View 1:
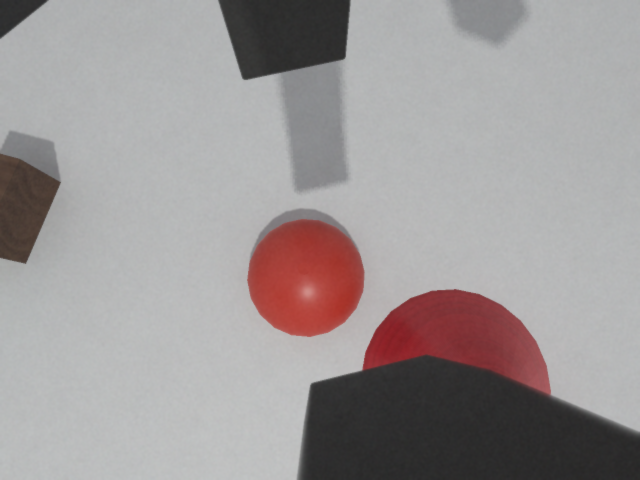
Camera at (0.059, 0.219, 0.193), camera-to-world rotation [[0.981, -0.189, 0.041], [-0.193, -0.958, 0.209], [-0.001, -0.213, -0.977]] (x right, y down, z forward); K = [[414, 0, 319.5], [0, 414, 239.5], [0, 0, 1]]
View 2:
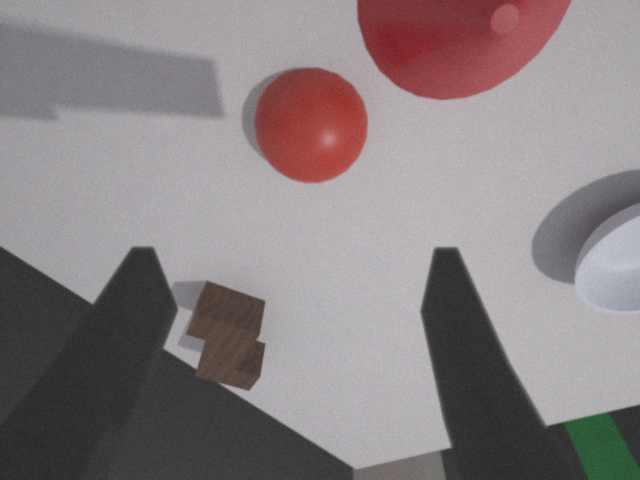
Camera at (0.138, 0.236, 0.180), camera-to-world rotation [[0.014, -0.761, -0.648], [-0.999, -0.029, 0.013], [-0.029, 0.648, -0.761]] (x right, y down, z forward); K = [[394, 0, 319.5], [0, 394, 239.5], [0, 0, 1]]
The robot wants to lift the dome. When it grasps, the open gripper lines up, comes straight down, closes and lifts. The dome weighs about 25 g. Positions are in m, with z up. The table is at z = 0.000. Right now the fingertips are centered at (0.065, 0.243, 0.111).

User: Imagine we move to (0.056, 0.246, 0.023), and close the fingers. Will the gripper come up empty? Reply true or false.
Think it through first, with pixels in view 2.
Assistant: Open fingertips: (230, 149) and (379, 148)
Their height above the table: 0.023 m
Way in: clear.
The fingers overlap it by 0.005 m from their tips.
They meet a corner or a slope.
That's too steep for friction to hold.
Answer: true
